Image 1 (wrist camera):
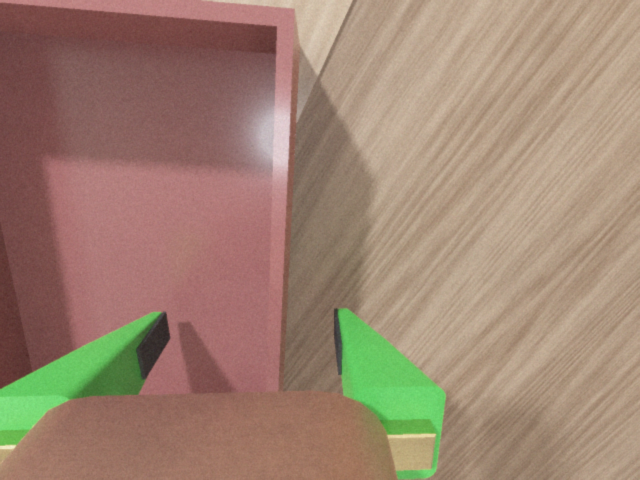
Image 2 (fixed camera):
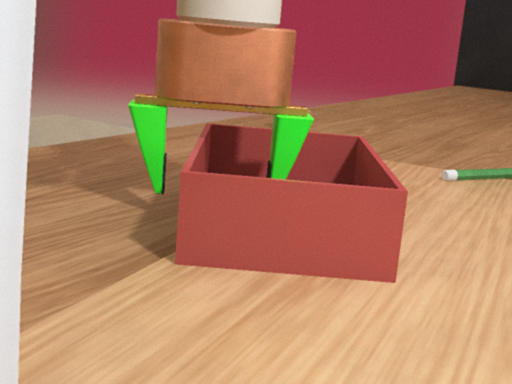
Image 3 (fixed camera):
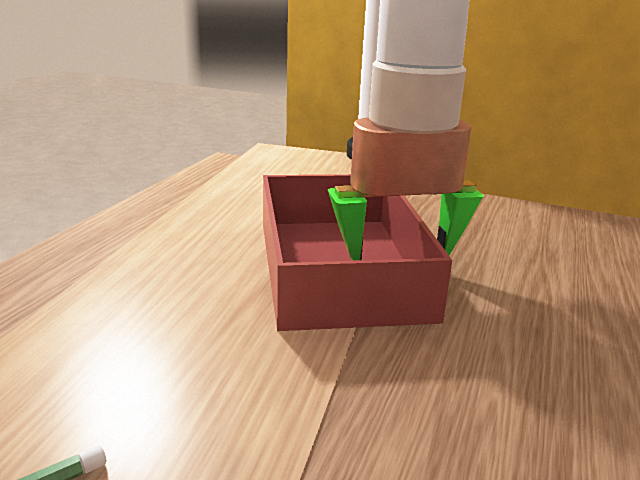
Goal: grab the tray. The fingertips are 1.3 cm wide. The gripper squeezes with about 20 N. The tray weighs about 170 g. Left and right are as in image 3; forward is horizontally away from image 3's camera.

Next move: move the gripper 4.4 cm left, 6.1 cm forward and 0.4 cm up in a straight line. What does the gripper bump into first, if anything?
The tray
